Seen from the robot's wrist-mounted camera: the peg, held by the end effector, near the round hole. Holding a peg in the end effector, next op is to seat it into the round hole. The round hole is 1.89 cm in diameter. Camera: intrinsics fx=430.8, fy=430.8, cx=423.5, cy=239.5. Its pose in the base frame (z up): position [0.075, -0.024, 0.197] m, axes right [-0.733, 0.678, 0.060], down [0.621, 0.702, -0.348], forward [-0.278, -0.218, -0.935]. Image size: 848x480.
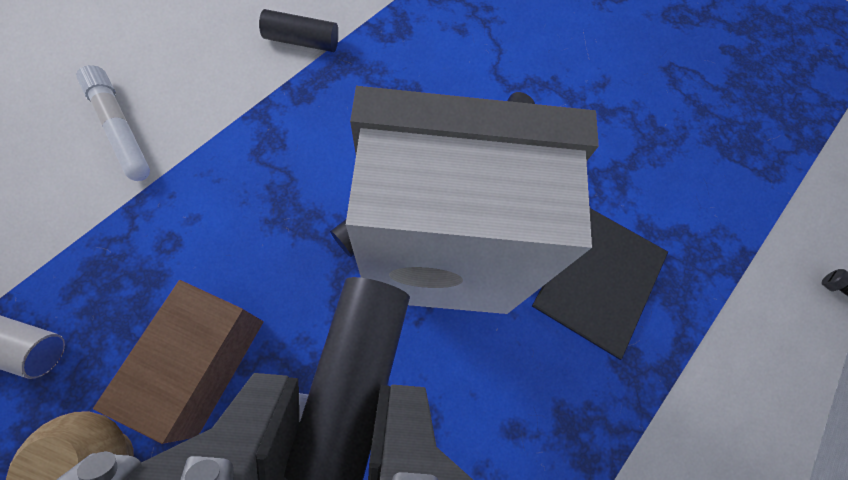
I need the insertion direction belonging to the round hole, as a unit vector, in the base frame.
[-0.73, -0.68, 0.00]
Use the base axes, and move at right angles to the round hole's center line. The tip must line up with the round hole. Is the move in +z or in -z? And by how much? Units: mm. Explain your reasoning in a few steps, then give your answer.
Move right ≈ 11.3 mm, along [-0.68, 0.73, -0.01]
Move away from the camera ≈ 8.9 mm, along [0.01, -0.01, -1.00]
z: 11.3 × -0.01 + 8.9 × -1.0 = -9.0 mm
=> -z, 9.0 mm
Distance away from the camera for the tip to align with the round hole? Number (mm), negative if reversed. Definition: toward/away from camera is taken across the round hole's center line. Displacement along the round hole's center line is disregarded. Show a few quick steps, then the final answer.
Tip at x=377, y=289, round hole at x=425, y=278
Gap along the axis ≈ 6.2 mm
Pushed straight in, it lands at x=380, y=263
Its miss has a component of 10.2 px toward the camera
Scale that way ≈ 1.15 px/mm
Offset = 10.2 / 1.15 = 8.9 mm
=> 8.9
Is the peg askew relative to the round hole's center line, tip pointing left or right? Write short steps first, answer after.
Tip at x=377, y=289
30 mm back along its center line: x=337, y=428
If it were straight, that would be at x=360, y=432
The difference has a component of 23.3 px left
At about 4.91 px/mm, that's 23.3 / 4.91 = 4.7 mm
Its back end leans asin(4.7 / 30) = 9° that way, so its tip points right
=> Right
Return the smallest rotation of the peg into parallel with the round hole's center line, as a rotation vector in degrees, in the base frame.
[-1, 1, 9]
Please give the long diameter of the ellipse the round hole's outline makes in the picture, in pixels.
74 px
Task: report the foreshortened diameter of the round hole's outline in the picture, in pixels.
20 px
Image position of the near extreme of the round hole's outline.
x=428, y=267
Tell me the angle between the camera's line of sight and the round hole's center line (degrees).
74°
